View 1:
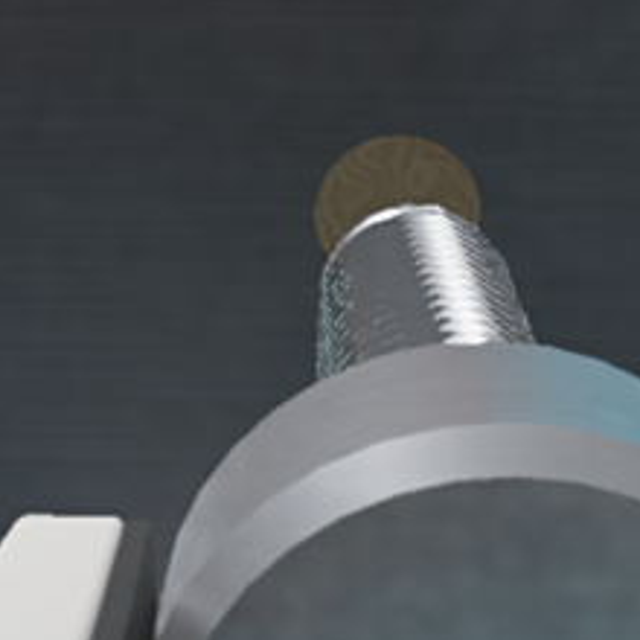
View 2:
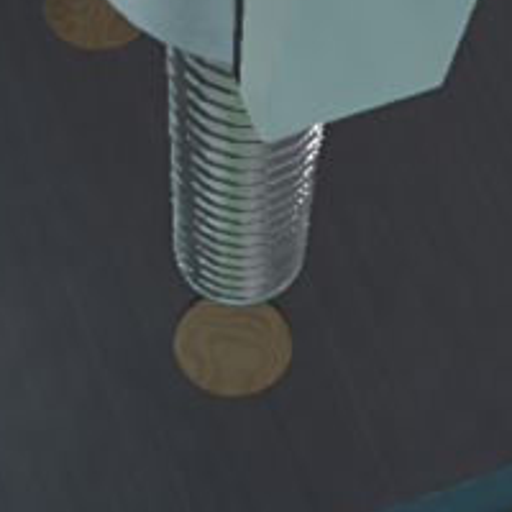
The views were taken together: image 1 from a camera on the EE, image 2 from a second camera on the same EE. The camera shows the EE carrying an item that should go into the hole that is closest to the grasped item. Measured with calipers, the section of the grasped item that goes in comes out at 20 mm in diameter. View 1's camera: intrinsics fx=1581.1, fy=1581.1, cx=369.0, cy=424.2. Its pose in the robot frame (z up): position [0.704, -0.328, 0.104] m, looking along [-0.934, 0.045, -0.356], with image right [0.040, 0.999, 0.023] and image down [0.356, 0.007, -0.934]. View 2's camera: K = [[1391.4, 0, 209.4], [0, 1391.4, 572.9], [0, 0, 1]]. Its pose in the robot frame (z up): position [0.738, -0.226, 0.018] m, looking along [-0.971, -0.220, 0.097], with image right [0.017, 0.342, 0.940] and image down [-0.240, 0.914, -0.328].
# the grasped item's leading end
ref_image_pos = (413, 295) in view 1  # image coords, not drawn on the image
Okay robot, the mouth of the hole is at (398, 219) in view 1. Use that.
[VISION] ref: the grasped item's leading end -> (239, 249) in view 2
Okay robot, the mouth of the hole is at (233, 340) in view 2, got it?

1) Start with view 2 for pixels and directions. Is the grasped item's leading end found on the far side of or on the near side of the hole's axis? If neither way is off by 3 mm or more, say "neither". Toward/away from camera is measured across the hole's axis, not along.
neither
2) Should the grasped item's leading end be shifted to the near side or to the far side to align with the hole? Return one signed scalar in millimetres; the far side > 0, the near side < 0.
+0.3
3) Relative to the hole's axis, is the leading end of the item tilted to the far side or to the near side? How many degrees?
0 degrees
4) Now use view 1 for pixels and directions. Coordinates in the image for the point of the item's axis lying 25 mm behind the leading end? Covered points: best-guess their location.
(427, 375)
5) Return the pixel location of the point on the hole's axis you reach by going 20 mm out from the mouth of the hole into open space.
(405, 261)
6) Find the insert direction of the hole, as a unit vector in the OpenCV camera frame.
[-0.02, -0.36, 0.93]
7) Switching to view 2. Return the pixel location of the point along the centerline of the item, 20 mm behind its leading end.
(243, 179)
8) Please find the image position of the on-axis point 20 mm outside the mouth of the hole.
(236, 288)
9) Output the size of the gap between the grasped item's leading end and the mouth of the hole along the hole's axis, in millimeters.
33.5
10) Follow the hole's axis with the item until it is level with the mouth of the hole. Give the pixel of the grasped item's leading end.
(233, 341)
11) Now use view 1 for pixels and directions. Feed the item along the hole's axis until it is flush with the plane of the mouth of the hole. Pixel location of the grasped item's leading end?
(400, 219)
